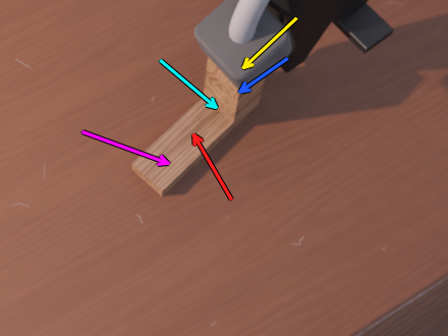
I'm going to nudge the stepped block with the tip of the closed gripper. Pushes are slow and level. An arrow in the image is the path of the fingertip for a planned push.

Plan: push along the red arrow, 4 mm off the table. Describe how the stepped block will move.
It slides, and turns clockwise by about 35° (seen from above).
